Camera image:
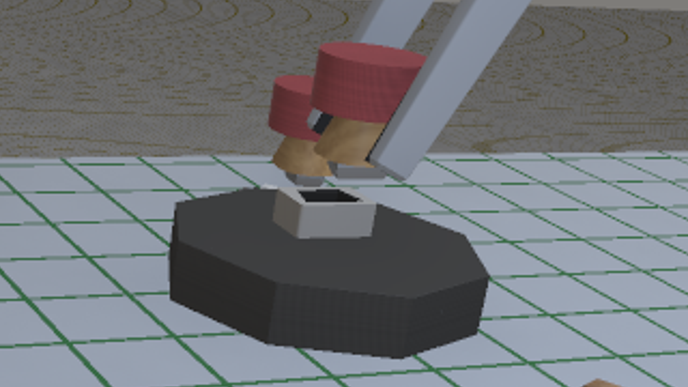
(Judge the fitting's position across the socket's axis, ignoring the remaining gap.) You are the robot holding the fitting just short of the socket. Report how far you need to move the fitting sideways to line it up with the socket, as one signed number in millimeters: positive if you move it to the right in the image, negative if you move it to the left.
-7.6 mm
